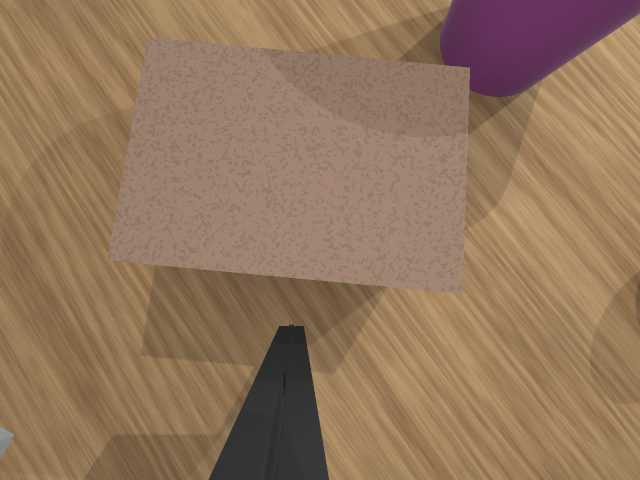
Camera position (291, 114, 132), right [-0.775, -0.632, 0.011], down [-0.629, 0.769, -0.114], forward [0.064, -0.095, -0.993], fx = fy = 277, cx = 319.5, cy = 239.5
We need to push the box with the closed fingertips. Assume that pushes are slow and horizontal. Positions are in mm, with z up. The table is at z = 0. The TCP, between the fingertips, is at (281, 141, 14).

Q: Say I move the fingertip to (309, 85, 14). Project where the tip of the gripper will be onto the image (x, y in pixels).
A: (326, 194)

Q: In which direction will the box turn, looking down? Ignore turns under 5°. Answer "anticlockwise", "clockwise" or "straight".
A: anticlockwise

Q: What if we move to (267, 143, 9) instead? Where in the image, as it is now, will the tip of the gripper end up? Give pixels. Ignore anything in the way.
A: (316, 362)
